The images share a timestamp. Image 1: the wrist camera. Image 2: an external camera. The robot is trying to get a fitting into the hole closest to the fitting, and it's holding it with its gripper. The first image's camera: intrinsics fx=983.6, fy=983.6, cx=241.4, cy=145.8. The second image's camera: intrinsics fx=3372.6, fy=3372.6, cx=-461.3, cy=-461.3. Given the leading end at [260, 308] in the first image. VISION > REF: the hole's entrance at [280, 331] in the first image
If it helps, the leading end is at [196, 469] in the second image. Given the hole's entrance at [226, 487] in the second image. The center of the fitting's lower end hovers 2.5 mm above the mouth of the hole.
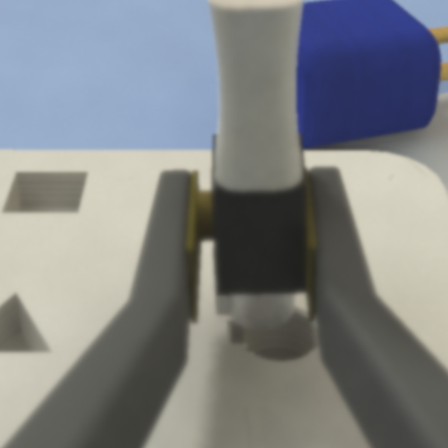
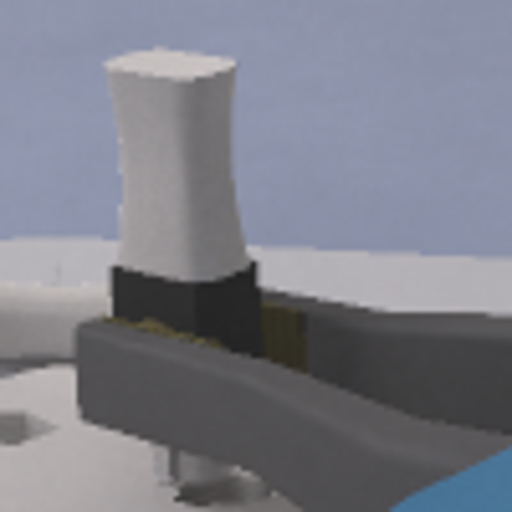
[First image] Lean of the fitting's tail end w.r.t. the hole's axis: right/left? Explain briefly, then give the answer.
Leading end at [260, 308]
30 mm back along its center line: [257, 130]
If it were straight, that would be at [264, 130]
The difference has a component of 7.1 px left
At about 7.7 px/mm, that's 7.1 / 7.7 = 0.9 mm
Its tail end leans asin(0.9 / 30) = 2° that way, so its leading end points right
So: left

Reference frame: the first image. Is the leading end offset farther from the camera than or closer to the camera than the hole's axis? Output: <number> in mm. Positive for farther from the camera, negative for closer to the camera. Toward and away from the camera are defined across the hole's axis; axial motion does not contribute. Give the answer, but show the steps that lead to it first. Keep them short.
The first image: leading end at [260, 308], hole at [280, 331]
The second image: leading end at [196, 469], hole at [226, 487]
Let g be the gap along the axis, d the offset away from the first image's camera, and s the offset to the right in the first image
s ≈ -2.9 mm
In the first image it looks 3.2 mm out along the axis: 0.75 g + 0.66 d + 0.01 s = 3.2
In the second image it looks -3.5 mm across the axis (right is positive): -0.74 d + 0.67 s = -3.5
Solving: g = 2.5 mm, d = 2.1 mm
So: 2.1
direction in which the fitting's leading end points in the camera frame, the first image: [0.02, 0.86, 0.52]
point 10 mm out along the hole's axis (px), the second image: [222, 406]
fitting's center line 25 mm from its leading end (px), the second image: [183, 269]
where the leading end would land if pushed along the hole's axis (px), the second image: [197, 489]
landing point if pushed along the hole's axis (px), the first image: [260, 321]

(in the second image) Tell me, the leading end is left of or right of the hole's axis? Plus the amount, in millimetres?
3.5 mm left

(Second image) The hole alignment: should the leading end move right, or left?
right

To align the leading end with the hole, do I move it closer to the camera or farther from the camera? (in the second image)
farther

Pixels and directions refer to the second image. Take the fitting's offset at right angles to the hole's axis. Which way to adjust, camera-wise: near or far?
Far.

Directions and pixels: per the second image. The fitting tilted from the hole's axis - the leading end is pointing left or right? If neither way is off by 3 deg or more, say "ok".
ok

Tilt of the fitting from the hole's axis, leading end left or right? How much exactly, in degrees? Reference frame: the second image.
1 deg right
